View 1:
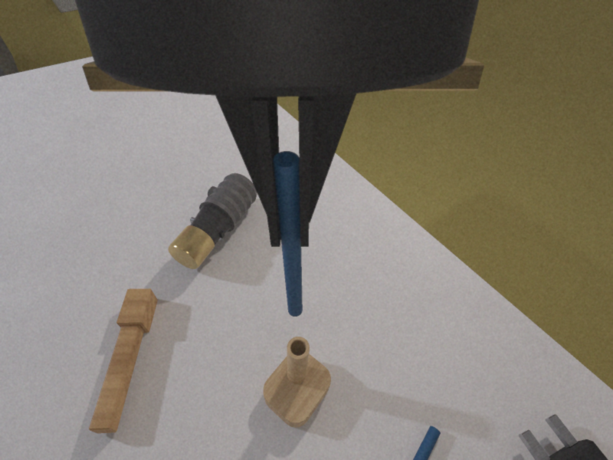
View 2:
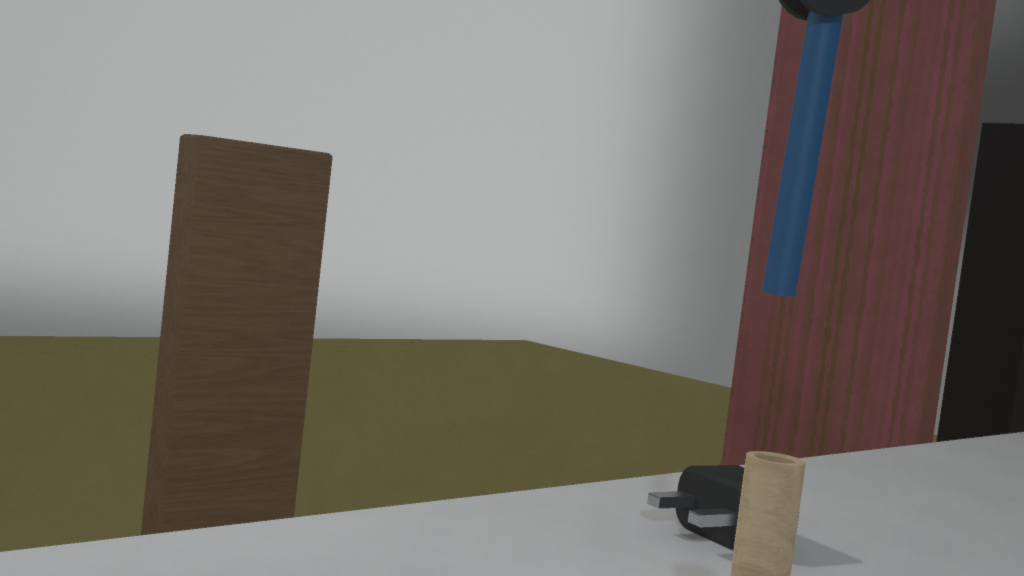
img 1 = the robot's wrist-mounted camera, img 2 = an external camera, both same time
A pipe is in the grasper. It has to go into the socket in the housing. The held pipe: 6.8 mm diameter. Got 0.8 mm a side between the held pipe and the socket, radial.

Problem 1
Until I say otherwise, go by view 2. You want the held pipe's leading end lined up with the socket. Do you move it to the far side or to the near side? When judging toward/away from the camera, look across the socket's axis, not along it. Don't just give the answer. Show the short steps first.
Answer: View 2: tip at [778, 293], socket at [776, 458]
View 1: tip at [295, 309], socket at [298, 347]
Let g be the gap along the axis, d the offset away from view 2's camera, and s the offset to the right in view 2
s ≈ -3.9 mm
In view 2 it looks 32.9 mm out along the axis: 0.98 g + 0.18 d = 32.9
In view 1 it looks -2.4 mm across the axis (right is positive): 0.94 d - 0.34 s = -2.4
Solving: g = 34.3 mm, d = -4.0 mm
Answer: far side
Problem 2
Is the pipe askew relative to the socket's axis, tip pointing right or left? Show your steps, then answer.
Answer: Tip at [778, 293]
50 mm back along its center line: [820, 46]
If it were straight, that would be at [811, 46]
The difference has a component of 8.6 px right
At about 5.14 px/mm, that's 8.6 / 5.14 = 1.7 mm
Its top leans asin(1.7 / 50) = 2° that way, so its tip points left
Answer: left
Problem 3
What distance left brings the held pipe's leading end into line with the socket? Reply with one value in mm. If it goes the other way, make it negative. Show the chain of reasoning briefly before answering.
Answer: Tip at [778, 293], socket at [776, 458]
Gap along the axis ≈ 34.2 mm
Pushed straight in, it lands at [756, 458]
Its miss has a component of 19.3 px left
Scale that way ≈ 4.97 px/mm
Offset = 19.3 / 4.97 = 3.9 mm
Answer: -3.9
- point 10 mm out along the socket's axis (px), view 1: [298, 340]
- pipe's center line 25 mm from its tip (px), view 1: [293, 283]
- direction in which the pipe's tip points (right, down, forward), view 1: [0.00, 0.62, 0.79]
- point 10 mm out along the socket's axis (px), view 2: [782, 410]
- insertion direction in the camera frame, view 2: [-0.12, 0.99, 0.07]
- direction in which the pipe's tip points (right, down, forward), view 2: [-0.14, 0.98, 0.10]
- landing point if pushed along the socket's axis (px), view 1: [294, 338]
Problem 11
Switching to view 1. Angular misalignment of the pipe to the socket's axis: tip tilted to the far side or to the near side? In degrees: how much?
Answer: 1° to the far side
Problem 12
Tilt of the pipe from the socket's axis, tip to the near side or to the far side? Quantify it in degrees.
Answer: 1° to the far side
